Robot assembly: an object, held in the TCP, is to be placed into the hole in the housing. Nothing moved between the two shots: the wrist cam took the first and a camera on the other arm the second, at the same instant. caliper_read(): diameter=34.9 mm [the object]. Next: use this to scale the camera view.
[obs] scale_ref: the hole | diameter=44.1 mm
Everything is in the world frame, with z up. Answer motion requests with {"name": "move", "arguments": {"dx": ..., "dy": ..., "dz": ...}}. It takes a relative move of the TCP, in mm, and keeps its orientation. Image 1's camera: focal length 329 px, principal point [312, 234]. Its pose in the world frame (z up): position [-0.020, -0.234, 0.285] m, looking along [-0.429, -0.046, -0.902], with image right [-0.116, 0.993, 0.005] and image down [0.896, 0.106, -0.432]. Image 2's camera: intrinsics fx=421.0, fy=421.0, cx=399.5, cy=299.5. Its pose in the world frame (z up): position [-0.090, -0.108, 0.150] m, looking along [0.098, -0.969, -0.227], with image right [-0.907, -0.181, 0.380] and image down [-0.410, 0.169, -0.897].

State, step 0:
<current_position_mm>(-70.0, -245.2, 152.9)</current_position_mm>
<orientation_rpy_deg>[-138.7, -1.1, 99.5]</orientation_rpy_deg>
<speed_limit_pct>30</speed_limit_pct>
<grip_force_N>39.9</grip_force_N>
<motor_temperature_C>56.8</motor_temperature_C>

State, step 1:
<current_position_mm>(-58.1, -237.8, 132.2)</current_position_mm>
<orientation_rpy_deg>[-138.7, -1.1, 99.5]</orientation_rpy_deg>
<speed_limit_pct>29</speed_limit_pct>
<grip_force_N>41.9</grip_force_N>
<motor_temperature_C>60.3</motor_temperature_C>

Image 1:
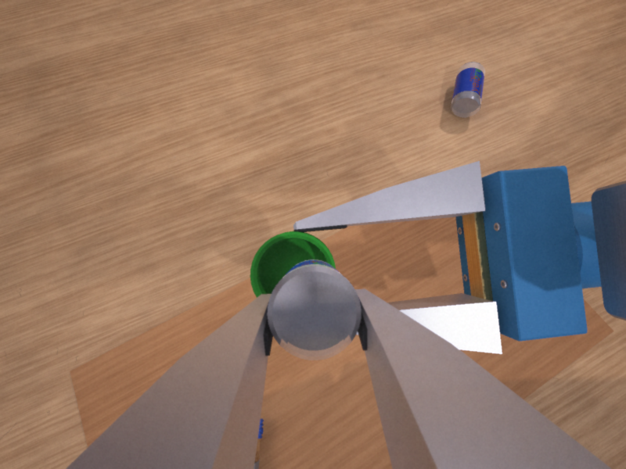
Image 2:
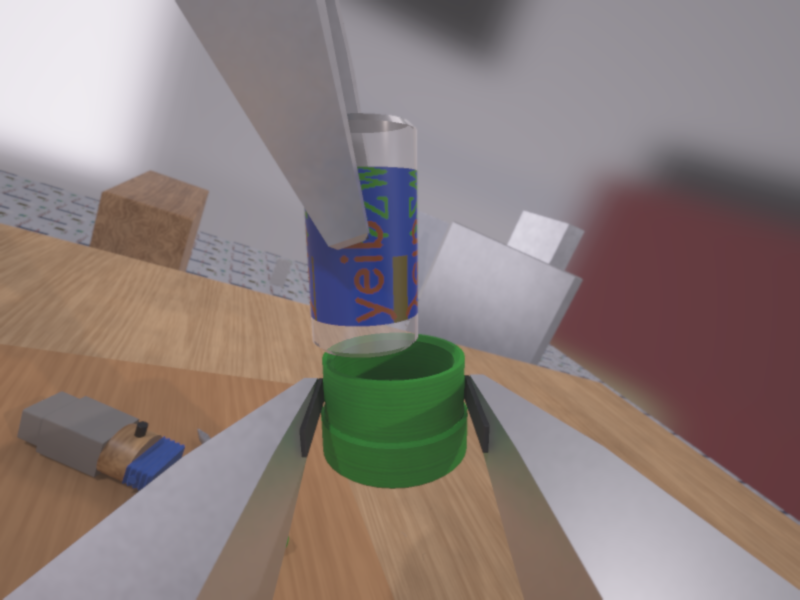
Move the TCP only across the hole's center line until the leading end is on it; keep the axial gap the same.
{"name": "move", "arguments": {"dx": -6.0, "dy": -12.5, "dz": 3.3}}
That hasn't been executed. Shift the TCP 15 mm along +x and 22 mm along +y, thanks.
{"name": "move", "arguments": {"dx": 15.0, "dy": 22.0, "dz": 0.0}}
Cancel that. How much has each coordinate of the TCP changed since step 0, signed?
(11.9, 7.4, -20.7)
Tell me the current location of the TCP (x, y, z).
(-58.1, -237.8, 132.2)
